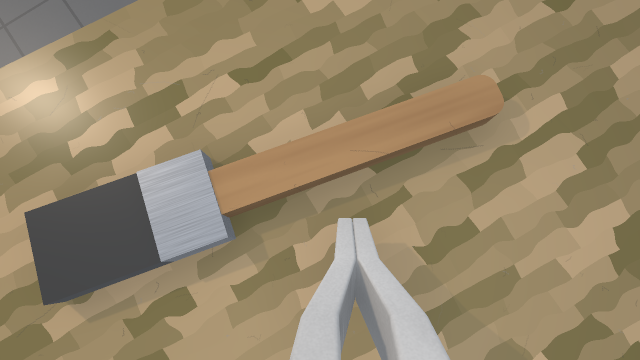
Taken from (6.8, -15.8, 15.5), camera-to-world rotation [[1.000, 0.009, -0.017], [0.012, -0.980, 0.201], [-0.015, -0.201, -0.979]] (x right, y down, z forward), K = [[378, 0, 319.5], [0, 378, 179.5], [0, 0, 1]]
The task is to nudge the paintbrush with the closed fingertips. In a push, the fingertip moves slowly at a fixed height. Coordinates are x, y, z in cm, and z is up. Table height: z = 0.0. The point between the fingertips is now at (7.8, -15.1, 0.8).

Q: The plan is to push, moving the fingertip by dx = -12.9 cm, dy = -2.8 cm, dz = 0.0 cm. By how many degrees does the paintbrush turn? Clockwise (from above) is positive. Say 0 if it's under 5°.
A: 0

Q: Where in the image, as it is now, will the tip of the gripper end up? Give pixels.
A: (7, 311)

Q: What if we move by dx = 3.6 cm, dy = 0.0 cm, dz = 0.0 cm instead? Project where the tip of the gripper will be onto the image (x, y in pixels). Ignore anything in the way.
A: (445, 240)
